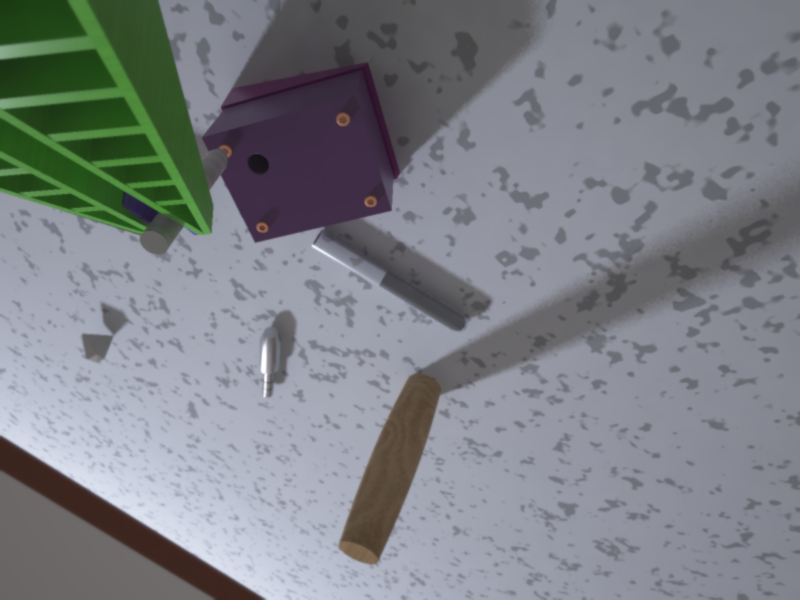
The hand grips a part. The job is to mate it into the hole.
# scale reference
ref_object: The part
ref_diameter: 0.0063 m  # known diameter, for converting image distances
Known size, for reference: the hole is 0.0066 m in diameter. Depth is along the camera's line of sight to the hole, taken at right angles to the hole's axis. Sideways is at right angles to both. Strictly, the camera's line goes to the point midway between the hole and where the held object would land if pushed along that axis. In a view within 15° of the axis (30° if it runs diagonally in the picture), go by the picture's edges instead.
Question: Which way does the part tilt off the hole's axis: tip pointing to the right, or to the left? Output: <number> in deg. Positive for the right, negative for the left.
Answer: 1

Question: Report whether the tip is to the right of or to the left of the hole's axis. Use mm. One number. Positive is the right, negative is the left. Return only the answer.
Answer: -11

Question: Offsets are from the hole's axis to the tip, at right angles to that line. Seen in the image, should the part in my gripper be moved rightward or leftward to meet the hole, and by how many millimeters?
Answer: Rightward, 11 mm

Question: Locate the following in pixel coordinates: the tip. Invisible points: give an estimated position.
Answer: [220, 155]

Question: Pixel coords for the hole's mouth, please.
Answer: [258, 164]

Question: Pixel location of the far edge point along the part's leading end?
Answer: [217, 160]

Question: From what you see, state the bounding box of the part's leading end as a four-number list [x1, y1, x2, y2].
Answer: [213, 148, 227, 162]

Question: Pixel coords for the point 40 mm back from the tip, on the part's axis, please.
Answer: [168, 224]

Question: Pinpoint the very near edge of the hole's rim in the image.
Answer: [263, 156]

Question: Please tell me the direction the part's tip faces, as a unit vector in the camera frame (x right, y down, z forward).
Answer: [0.05, -0.62, 0.79]

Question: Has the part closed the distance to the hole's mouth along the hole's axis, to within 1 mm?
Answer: no

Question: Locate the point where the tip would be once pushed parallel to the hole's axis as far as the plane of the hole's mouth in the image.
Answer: [227, 144]

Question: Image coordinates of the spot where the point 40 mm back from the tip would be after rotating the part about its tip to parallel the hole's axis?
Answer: [173, 224]

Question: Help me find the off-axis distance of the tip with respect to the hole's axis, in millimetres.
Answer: 11 mm
